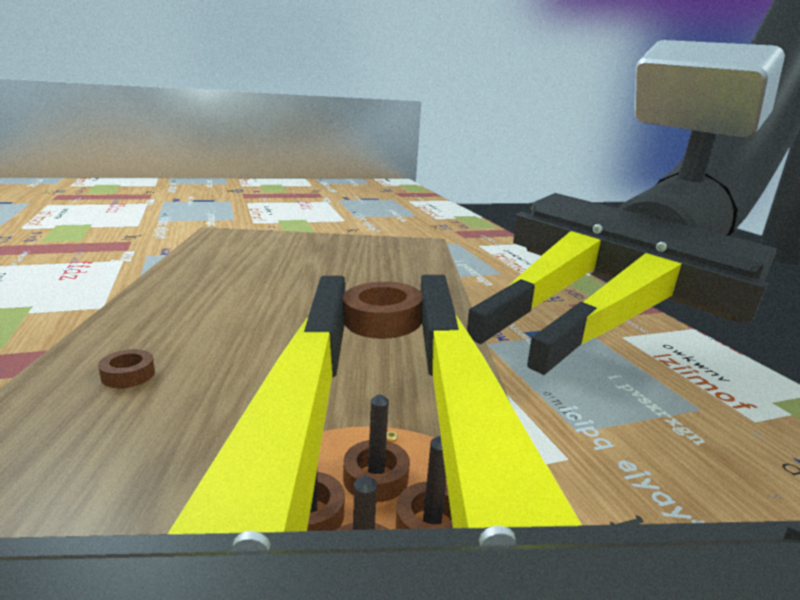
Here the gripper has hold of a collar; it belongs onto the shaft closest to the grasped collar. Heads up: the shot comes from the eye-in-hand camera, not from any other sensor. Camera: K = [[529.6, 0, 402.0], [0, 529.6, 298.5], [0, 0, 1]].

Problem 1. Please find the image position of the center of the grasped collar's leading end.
(383,321)
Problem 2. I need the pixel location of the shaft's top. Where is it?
(380,397)
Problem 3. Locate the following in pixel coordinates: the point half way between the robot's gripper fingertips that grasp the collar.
(383,294)
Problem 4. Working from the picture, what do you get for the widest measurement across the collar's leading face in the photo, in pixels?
78
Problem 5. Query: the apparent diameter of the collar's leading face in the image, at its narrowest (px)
34
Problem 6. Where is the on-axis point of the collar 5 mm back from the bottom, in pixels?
(383,307)
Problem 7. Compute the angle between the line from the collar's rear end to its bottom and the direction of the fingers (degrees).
91
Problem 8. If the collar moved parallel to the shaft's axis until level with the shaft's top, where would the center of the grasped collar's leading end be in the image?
(378,408)
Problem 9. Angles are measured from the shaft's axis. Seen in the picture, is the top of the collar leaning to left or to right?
left
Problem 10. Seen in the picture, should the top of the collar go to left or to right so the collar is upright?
right
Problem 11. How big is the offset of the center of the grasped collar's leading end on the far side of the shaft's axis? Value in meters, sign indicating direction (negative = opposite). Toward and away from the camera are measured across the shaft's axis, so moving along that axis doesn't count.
-0.007
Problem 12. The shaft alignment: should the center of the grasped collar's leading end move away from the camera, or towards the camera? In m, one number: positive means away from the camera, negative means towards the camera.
0.007
